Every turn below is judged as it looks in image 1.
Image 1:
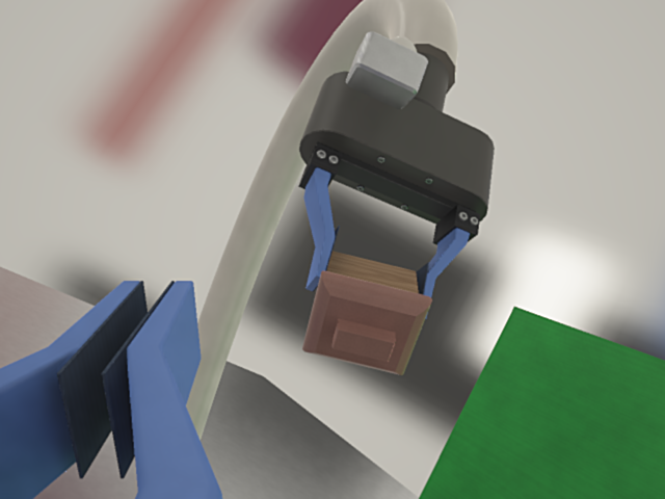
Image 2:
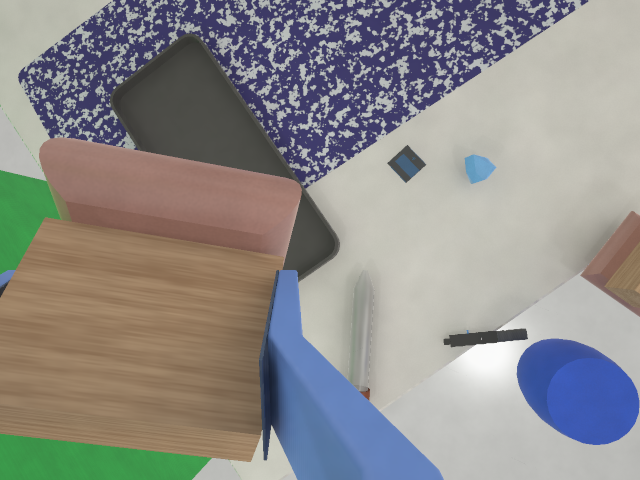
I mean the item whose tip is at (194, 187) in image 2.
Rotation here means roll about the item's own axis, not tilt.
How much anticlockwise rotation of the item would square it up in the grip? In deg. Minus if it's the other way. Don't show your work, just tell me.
-11
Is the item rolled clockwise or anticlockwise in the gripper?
Anticlockwise
